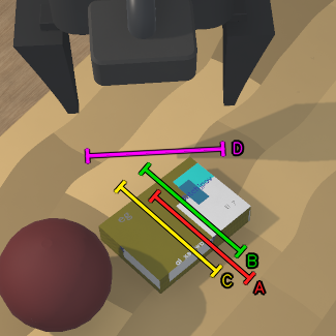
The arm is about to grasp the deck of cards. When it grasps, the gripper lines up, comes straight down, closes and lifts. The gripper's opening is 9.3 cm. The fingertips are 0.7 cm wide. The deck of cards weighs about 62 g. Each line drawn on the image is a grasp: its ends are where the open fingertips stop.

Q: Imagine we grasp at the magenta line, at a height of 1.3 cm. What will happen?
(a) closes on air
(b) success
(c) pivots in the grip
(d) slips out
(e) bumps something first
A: a
